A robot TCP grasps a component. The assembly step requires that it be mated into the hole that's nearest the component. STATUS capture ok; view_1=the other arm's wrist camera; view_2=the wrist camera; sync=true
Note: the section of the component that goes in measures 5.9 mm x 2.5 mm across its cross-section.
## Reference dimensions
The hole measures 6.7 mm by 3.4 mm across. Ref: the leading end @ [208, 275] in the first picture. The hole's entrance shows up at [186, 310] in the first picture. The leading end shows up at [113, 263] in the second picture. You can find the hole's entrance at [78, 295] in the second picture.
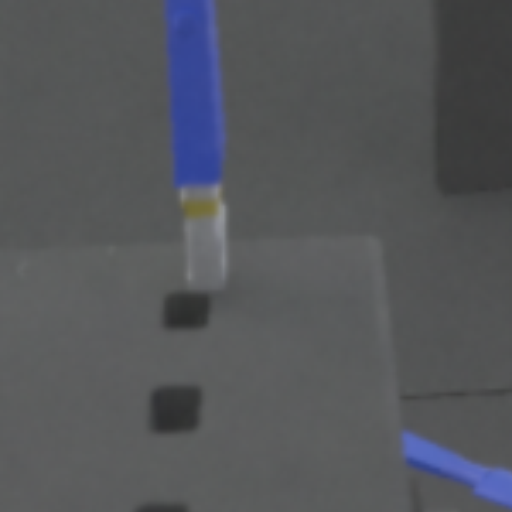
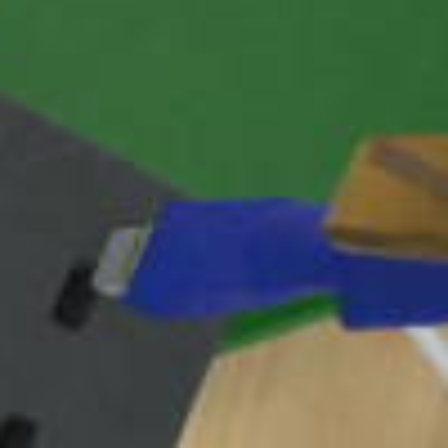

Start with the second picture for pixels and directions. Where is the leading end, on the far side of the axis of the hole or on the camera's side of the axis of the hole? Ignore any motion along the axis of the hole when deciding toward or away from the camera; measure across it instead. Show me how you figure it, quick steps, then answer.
The second picture: leading end at [113, 263], hole at [78, 295]
The first picture: leading end at [208, 275], hole at [186, 310]
Let g be the gap along the axis, d the offset away from the second picture's camera, and s the offset downward in the second picture
s ≈ -2.6 mm
In the second picture it looks 3.3 mm out along the axis: 0.4 g + 0.92 d + 0.02 s = 3.3
In the first picture it looks 2.4 mm out along the axis: 0.91 g + 0.18 d - 0.36 s = 2.4
Solving: g = 1.0 mm, d = 3.2 mm
Answer: Far side
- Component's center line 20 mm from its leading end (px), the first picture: [190, 13]
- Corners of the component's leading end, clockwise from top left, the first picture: [192, 260], [226, 259], [224, 291], [188, 292]
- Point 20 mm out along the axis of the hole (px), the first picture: [167, 42]
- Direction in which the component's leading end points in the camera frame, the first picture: [0.05, 0.93, 0.37]
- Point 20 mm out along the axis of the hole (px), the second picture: [180, 290]
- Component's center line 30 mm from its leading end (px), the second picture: [284, 251]
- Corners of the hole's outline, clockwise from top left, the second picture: [77, 254], [108, 271], [80, 336], [48, 319]
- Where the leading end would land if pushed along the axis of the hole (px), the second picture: [109, 264]
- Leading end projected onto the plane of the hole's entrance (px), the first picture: [208, 287]
